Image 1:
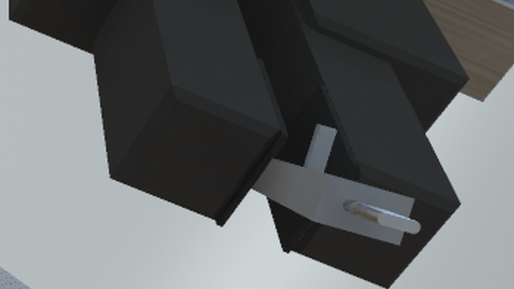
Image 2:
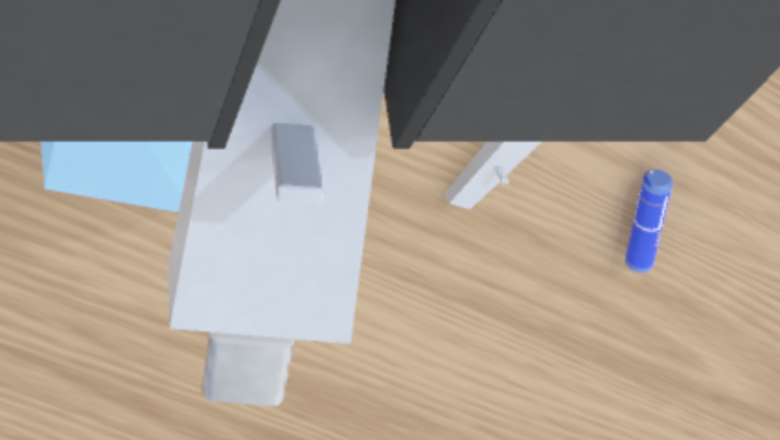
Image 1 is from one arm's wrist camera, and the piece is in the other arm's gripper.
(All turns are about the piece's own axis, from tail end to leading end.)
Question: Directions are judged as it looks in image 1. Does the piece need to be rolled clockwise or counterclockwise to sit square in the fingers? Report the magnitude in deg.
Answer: 6.0 deg clockwise

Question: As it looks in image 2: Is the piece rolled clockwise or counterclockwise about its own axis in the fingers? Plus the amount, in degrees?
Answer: 6.0 deg clockwise

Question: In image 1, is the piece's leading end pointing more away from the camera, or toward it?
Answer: Toward
